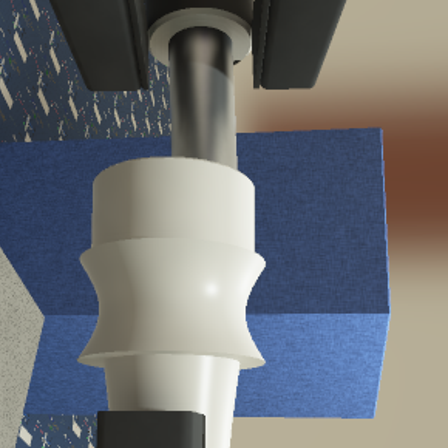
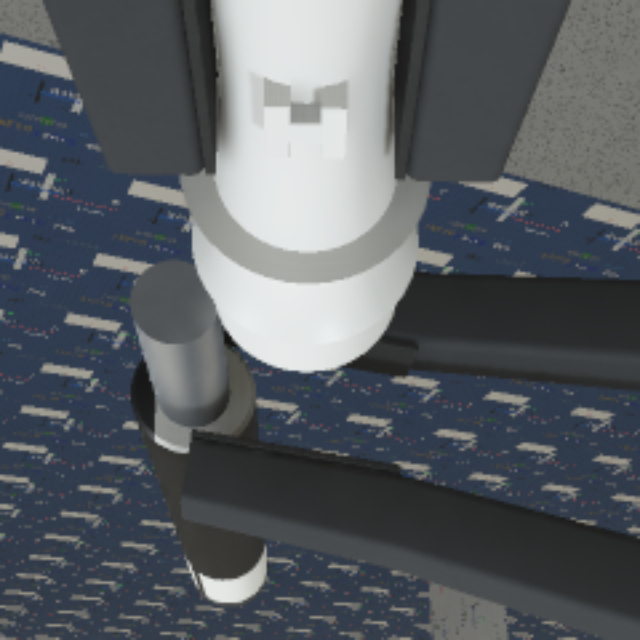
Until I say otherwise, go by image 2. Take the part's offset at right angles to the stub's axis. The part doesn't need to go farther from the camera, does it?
No, it doesn't.
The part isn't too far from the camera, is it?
Yes, it is.
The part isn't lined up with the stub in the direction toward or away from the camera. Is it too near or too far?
Too far
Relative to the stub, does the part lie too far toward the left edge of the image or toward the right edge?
It lies too far toward the right edge.
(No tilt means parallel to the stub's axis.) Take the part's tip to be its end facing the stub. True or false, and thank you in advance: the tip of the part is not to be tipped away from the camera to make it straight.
False
